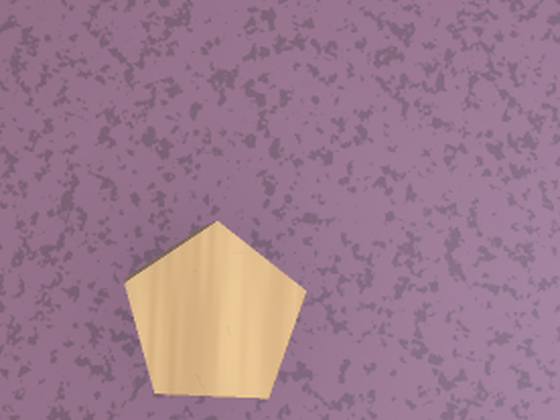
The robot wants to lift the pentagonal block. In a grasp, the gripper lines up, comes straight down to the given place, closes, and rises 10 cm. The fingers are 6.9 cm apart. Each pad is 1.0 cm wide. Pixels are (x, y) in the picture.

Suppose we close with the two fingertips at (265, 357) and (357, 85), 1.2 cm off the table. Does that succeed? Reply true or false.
false
